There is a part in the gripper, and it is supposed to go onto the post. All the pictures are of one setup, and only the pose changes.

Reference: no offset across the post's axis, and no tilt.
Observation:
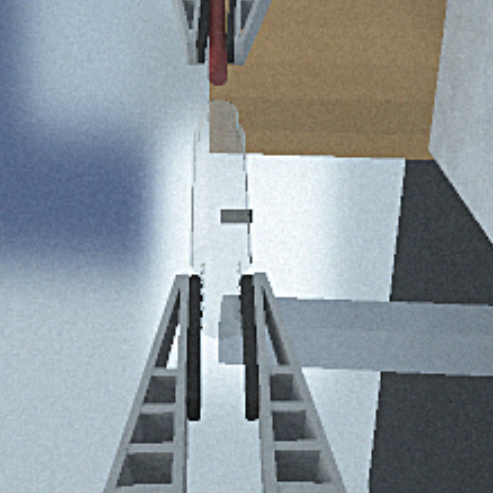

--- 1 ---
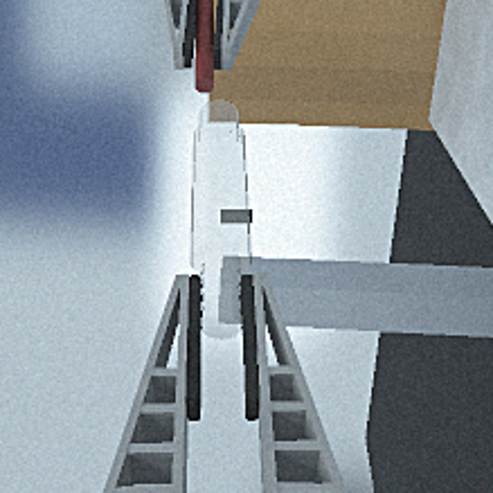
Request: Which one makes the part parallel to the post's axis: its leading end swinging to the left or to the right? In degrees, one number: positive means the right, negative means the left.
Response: 0
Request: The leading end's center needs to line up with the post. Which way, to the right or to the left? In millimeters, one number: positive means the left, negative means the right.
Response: 3.8
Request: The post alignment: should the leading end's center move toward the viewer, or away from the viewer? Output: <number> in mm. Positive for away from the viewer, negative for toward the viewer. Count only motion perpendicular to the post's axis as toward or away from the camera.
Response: 0.3
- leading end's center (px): (218, 114)
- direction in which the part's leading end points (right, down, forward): [-0.01, -0.69, 0.72]

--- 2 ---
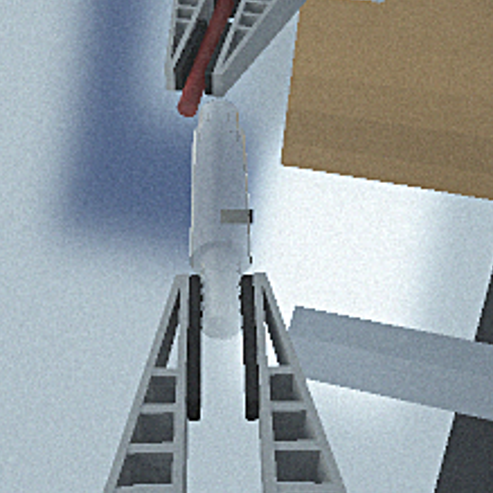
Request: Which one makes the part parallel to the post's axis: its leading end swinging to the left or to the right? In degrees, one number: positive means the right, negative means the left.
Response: 11
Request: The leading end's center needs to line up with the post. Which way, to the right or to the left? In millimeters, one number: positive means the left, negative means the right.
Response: 8.1
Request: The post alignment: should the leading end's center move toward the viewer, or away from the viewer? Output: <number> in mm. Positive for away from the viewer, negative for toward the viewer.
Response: 2.5
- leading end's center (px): (218, 114)
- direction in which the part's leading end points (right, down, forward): [-0.01, -0.69, 0.72]

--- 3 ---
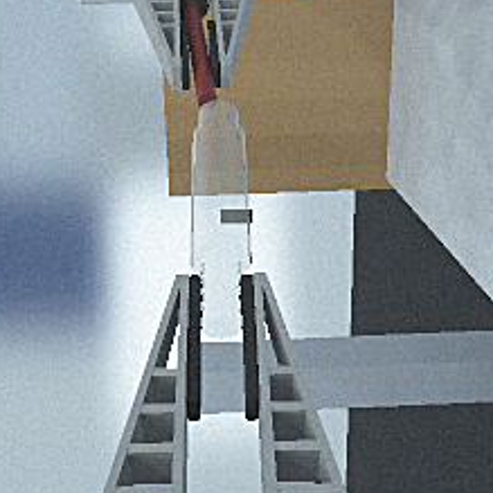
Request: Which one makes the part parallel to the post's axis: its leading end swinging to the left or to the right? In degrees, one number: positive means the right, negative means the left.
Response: -6
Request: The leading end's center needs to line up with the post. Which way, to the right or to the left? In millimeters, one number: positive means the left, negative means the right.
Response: 2.2
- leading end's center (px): (218, 114)
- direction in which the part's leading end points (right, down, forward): [-0.01, -0.69, 0.72]

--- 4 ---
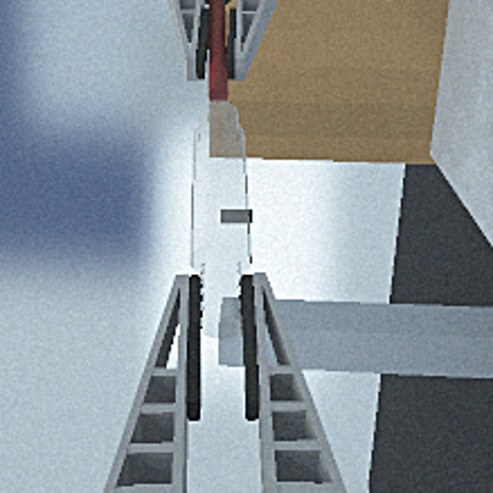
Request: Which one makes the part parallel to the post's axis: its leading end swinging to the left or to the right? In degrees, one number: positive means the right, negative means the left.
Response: 0
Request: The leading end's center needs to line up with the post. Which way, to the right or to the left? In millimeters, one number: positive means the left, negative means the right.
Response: 0.0
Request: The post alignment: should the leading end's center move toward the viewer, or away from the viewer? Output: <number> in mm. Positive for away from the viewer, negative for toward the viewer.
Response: 0.0
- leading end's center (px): (218, 114)
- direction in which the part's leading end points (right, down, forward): [-0.01, -0.69, 0.72]
